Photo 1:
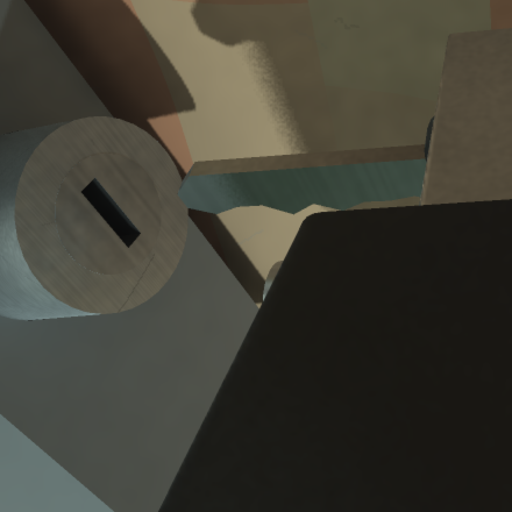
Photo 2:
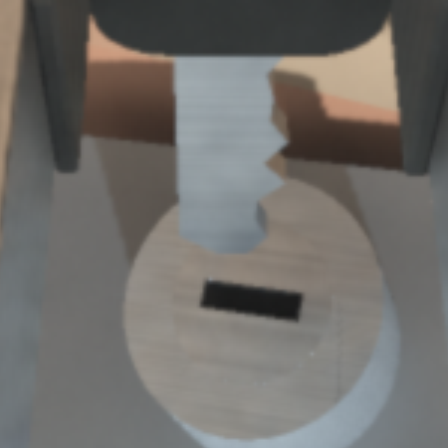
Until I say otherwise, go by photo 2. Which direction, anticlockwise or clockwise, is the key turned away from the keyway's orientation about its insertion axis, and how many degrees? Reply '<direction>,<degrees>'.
anticlockwise,12
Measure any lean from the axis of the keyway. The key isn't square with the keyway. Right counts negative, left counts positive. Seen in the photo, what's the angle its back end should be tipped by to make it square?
13°
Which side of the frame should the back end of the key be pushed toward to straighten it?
Left
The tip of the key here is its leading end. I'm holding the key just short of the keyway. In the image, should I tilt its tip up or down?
Up
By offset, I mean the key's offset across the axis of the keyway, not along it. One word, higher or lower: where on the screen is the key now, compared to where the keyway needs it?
higher
